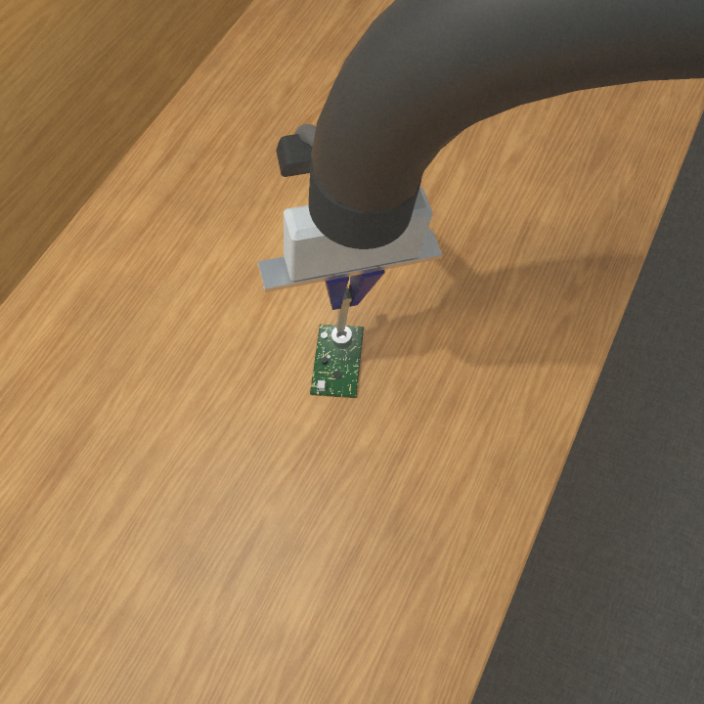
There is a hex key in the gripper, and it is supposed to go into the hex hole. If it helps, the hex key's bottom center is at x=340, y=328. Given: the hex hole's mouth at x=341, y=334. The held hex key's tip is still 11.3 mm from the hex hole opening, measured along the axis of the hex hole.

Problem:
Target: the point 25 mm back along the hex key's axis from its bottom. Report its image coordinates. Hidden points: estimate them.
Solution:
x=342, y=314
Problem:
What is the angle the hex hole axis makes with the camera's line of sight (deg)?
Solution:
29°
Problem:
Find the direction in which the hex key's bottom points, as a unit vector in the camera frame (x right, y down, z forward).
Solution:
[-0.09, 0.43, 0.90]
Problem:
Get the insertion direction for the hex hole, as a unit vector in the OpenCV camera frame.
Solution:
[0.08, 0.45, 0.89]
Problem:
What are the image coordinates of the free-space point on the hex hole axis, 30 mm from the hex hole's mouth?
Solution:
x=338, y=317
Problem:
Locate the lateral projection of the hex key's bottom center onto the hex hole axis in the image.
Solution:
x=340, y=328
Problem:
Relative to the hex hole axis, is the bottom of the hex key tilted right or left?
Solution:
left
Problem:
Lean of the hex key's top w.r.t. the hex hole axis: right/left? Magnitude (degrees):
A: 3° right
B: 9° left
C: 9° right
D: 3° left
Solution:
C
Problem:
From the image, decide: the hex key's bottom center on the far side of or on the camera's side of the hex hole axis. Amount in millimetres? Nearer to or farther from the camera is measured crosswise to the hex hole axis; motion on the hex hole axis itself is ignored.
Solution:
0.0 mm
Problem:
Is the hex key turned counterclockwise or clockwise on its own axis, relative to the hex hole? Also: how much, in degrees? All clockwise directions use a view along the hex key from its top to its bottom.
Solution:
Hard to tell from this view: probably between 13° counterclockwise and 42° counterclockwise. I'd look again from closer, or from another side.
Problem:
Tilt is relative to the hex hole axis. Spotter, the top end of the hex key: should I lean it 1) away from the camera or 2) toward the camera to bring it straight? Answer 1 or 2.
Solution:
1
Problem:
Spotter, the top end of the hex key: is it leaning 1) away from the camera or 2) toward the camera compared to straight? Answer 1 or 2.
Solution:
2
